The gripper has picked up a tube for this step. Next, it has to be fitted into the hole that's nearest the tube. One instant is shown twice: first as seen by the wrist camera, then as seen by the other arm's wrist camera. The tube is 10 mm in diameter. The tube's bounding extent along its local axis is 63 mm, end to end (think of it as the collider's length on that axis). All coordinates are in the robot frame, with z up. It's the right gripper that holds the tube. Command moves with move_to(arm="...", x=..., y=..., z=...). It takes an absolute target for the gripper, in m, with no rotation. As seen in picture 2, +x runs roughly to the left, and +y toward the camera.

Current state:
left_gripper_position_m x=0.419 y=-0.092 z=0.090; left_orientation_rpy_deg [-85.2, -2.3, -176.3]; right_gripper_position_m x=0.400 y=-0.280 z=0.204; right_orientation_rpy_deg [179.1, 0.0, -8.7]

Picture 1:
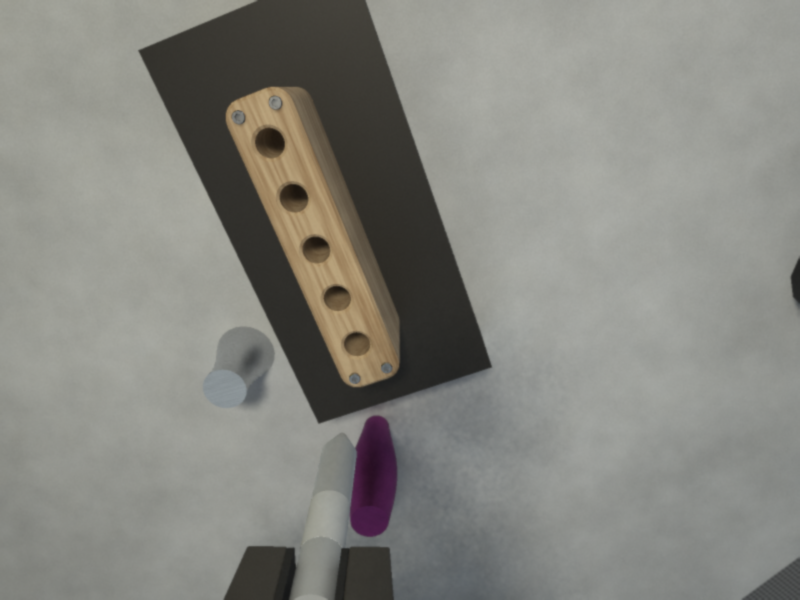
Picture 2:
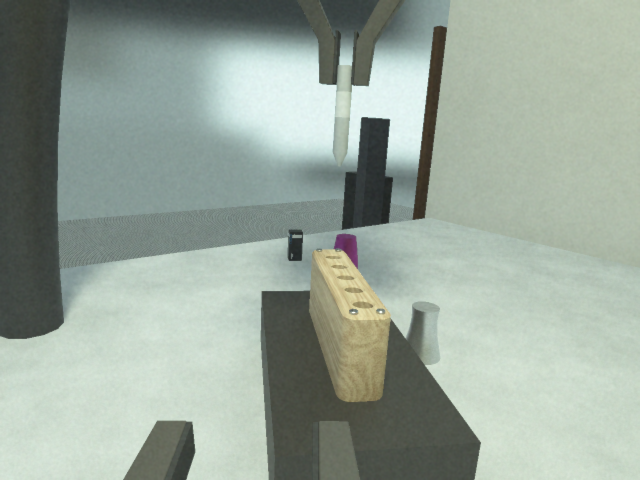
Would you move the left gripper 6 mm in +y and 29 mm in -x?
move_to(arm="left", x=0.390, y=-0.086, z=0.090)
